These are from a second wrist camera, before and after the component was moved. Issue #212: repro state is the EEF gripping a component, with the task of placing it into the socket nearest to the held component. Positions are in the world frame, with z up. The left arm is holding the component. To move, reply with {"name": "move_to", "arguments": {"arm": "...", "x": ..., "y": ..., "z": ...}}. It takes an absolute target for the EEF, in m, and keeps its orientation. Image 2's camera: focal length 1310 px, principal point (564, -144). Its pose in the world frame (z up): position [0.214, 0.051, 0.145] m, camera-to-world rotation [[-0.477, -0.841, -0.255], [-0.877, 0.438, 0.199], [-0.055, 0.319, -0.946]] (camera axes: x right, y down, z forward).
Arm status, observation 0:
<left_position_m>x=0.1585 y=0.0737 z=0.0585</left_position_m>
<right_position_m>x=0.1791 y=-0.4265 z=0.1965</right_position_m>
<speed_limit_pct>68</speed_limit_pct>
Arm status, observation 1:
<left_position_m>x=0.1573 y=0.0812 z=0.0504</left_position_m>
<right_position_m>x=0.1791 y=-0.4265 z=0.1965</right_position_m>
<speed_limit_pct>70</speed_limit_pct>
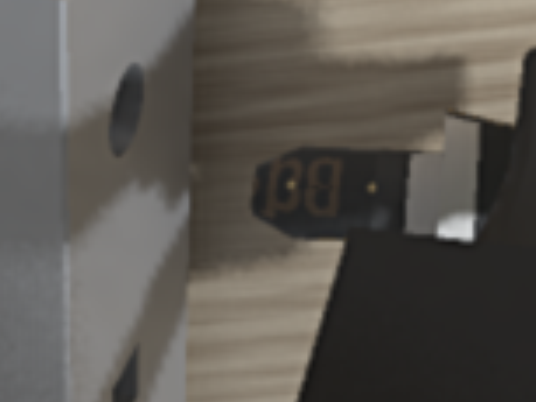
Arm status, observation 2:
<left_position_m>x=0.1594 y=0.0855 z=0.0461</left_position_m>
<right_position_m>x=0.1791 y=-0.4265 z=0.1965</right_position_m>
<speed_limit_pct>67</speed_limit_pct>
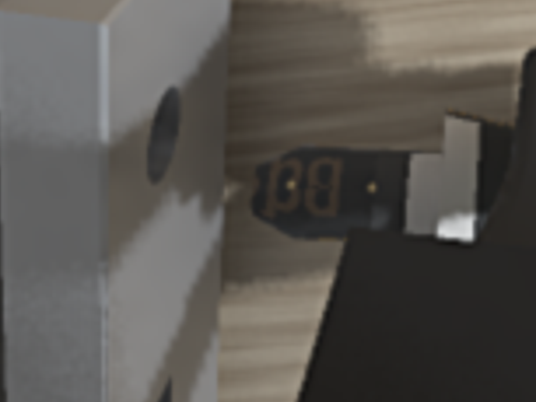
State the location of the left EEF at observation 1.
x=0.1573 y=0.0812 z=0.0504
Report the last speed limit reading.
67%
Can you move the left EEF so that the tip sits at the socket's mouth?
{"name": "move_to", "arguments": {"arm": "left", "x": 0.1670, "y": 0.0901, "z": 0.0452}}
